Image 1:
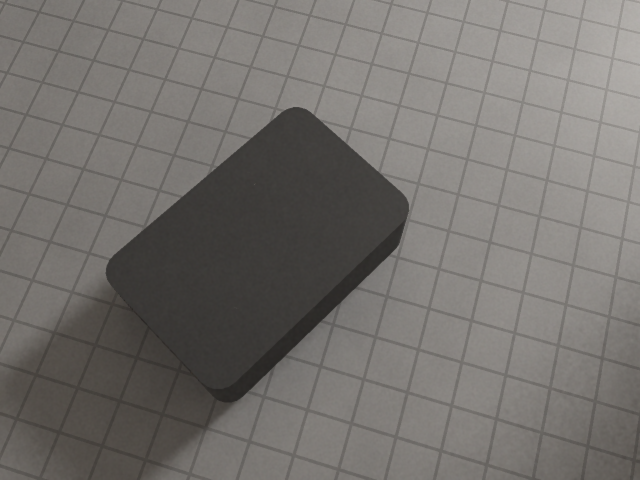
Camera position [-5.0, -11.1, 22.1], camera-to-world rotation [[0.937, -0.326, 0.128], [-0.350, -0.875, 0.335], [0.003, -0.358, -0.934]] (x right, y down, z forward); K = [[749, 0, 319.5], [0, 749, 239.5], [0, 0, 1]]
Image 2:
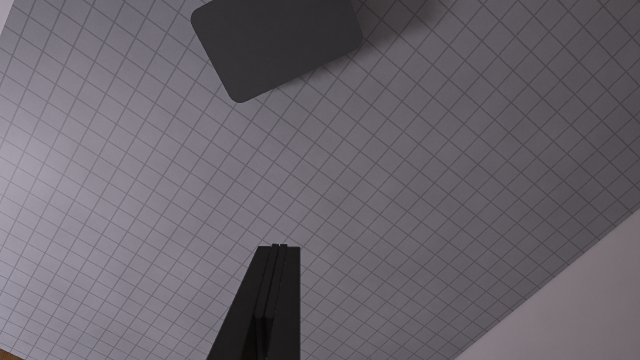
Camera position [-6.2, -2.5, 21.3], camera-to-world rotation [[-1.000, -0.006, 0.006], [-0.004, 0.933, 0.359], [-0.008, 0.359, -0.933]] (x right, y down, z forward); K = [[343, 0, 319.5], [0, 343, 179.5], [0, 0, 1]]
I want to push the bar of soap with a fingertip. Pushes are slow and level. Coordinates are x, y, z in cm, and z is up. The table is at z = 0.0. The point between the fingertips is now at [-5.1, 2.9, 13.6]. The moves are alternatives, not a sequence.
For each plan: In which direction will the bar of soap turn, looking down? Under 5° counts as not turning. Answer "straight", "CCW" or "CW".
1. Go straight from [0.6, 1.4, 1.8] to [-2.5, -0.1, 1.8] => CCW
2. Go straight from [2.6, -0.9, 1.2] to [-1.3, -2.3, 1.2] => straight
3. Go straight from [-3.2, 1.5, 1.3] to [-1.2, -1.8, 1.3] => CW
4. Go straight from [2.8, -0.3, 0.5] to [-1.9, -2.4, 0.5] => straight
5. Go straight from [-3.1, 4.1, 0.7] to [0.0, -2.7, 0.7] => CW
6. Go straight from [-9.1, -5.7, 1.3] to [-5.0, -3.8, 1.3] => straight
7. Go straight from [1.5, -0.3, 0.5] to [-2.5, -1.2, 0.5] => CCW
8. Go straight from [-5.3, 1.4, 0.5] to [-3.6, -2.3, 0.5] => CW
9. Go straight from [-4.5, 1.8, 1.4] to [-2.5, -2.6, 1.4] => CW
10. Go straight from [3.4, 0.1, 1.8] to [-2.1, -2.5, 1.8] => straight
